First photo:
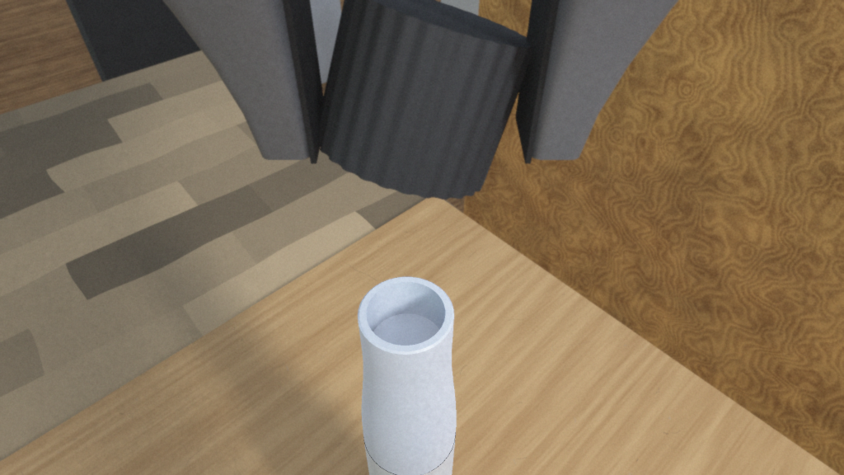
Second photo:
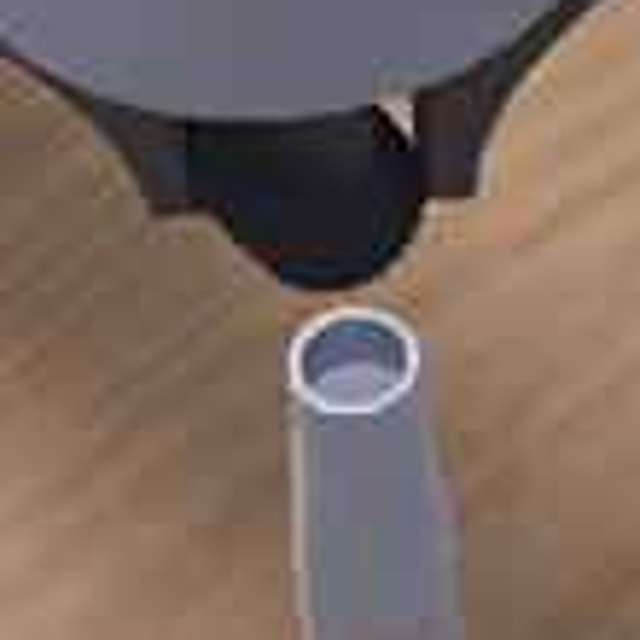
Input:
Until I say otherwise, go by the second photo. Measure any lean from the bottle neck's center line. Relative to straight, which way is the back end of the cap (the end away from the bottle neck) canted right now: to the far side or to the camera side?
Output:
Camera side

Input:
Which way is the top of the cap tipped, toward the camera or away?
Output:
toward

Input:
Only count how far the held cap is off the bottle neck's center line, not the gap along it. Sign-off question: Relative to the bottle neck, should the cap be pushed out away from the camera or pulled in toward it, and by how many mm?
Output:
Out away from the camera, 1.2 mm

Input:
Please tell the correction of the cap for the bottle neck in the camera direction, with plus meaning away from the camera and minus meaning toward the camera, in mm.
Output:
+1.2 mm

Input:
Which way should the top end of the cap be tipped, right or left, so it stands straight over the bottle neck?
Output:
It should be tipped right.

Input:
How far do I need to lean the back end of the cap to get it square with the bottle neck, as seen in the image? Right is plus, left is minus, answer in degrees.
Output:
17.8°

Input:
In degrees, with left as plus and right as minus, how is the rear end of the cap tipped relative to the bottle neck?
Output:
+17.8°
